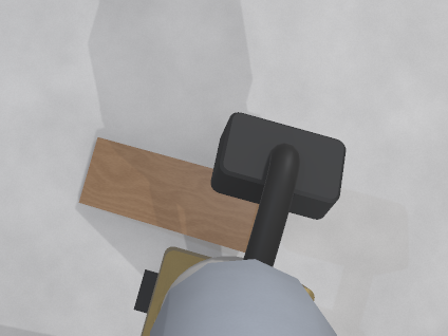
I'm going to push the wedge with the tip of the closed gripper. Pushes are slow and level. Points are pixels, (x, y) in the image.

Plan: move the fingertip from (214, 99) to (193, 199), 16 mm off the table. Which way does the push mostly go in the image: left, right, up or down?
down

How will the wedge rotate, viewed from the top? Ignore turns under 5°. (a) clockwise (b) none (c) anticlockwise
b
